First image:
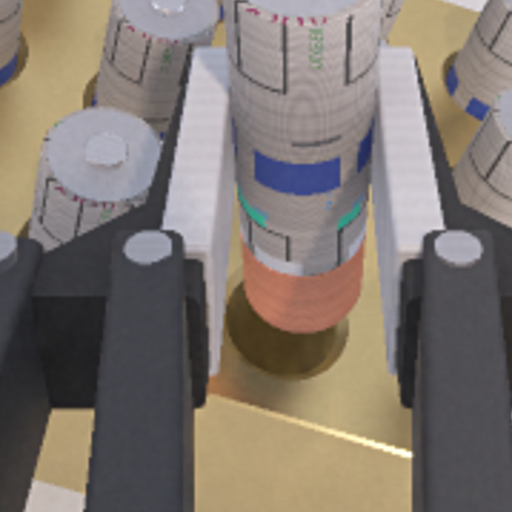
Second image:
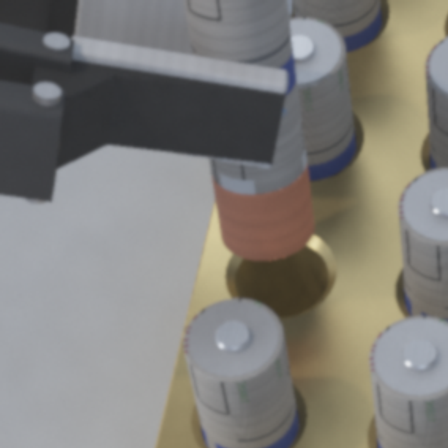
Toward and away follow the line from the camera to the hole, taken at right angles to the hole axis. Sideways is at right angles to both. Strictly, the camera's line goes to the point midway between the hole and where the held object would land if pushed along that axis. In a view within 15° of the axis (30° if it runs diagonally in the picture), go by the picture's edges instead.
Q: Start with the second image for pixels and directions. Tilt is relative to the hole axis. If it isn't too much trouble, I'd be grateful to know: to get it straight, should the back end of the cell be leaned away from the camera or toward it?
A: Toward
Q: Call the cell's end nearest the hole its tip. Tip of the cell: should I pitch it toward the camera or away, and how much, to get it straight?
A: Away, 15°
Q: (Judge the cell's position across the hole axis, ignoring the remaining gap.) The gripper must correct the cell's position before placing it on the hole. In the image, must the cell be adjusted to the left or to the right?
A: To the right
